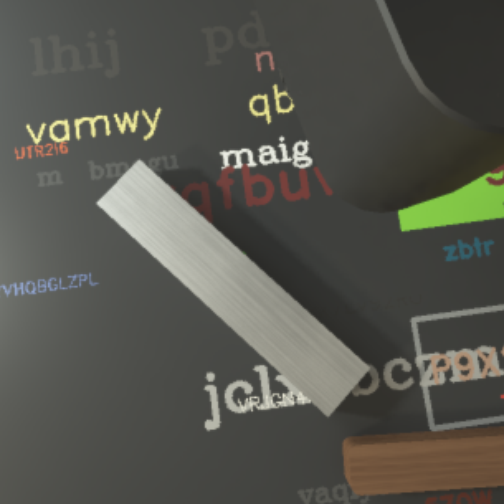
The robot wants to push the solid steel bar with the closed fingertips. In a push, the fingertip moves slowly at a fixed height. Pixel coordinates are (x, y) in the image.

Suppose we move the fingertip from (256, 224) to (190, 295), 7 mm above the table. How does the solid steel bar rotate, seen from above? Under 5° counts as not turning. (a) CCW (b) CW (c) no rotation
a
